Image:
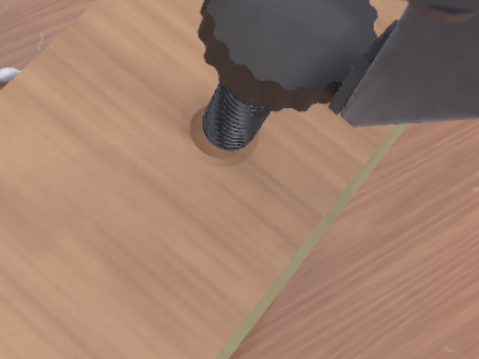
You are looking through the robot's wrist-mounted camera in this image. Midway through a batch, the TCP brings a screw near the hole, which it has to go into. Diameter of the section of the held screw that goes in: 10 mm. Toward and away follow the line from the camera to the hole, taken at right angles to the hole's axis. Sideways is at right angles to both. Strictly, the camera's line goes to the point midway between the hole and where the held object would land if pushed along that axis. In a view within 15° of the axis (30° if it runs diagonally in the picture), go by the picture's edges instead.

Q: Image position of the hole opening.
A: (219, 129)
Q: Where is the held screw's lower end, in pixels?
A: (228, 126)
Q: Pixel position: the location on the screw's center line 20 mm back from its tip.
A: (254, 79)
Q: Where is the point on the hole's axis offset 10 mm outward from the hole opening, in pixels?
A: (229, 106)
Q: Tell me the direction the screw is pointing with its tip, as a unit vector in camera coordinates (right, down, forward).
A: [-0.11, 0.44, 0.89]
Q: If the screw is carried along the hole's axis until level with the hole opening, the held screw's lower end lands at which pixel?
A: (225, 132)
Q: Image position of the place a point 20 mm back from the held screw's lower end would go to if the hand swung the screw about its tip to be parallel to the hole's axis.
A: (251, 76)
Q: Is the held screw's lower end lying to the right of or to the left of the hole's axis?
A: Right
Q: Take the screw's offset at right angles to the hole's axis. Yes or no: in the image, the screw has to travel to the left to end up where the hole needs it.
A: Yes
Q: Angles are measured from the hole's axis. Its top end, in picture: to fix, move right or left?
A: left
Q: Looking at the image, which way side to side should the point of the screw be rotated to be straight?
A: Right
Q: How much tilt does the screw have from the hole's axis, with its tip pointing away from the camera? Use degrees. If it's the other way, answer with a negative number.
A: +1
